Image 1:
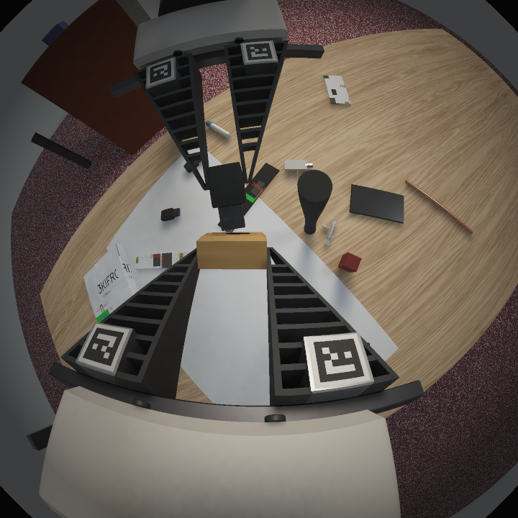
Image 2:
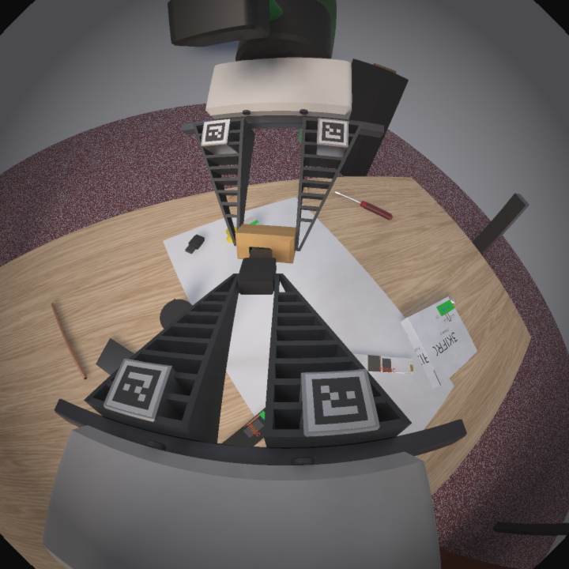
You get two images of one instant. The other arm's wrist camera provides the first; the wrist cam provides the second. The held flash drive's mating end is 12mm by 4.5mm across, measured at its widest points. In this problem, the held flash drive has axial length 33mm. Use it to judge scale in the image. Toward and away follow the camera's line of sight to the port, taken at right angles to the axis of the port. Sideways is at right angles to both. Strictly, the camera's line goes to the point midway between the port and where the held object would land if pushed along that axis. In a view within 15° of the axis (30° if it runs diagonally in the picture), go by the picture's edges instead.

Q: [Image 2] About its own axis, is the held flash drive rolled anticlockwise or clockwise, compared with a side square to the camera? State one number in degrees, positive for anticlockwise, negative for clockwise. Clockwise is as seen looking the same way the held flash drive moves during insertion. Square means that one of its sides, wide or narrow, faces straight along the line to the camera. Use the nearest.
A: 12
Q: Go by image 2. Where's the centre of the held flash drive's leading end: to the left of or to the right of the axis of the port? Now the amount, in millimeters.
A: right, 1.3 mm
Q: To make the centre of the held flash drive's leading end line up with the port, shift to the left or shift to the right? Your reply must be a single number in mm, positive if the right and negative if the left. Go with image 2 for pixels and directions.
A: -1.3
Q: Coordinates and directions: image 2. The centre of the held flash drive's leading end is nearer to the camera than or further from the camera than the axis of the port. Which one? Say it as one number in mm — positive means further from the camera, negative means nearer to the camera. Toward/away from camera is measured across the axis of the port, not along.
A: -1.3
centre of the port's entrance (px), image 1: (237, 233)
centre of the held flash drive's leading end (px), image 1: (233, 228)
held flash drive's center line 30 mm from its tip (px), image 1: (224, 170)
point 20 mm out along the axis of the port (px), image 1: (236, 194)
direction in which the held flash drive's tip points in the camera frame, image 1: [0.14, 0.96, 0.25]
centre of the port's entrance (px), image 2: (259, 251)
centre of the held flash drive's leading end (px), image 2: (261, 252)
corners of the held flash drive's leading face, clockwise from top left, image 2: (250, 249), (272, 249), (272, 256), (251, 256)
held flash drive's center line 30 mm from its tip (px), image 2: (256, 284)
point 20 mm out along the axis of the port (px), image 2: (250, 270)
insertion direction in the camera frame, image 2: [0.14, -0.59, 0.80]
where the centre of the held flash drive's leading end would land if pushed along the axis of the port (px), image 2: (262, 250)
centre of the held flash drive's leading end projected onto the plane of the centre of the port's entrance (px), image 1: (233, 233)
